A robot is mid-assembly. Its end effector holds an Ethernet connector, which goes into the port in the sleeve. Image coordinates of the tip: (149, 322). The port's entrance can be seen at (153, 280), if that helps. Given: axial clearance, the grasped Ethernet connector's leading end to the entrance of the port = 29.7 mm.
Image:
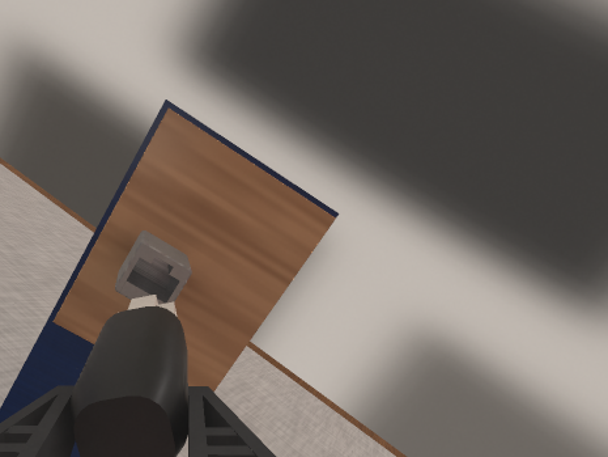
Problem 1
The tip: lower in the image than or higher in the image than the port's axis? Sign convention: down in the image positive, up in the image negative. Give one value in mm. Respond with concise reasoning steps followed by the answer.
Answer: Tip at (149, 322), port at (153, 280)
Gap along the axis ≈ 29.7 mm
Pushed straight in, it lands at (149, 285)
Its miss has a component of 4.5 px down in the image
Scale that way ≈ 3.85 px/mm
Offset = 4.5 / 3.85 = 1.2 mm
Final answer: 1.2
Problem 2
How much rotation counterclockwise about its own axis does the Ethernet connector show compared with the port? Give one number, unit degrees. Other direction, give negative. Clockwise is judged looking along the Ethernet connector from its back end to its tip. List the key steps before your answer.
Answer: Across its tip, its midline runs from (122, 327) to (177, 316)
Matched to the port, that would run from (125, 307) to (173, 336)
So it's rolled about 42° counterclockwise
Final answer: 42
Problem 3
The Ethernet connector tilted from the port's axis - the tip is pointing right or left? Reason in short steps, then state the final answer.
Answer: Tip at (149, 322)
30 mm back along its center line: (137, 378)
If it were straight, that would be at (148, 383)
The difference has a component of 11.1 px left
At about 6.5 px/mm, that's 11.1 / 6.5 = 1.7 mm
Its back end leans asin(1.7 / 30) = 3° that way, so its tip points right
Final answer: right
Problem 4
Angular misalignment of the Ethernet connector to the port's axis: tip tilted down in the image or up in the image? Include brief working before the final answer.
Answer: Tip at (149, 322)
30 mm back along its center line: (137, 378)
If it were straight, that would be at (148, 383)
The difference has a component of 5.2 px up in the image
At about 5.92 px/mm, that's 5.2 / 5.92 = 0.9 mm
Its back end leans asin(0.9 / 30) = 2° that way, so its tip points down in the image
Final answer: down
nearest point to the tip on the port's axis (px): (153, 316)
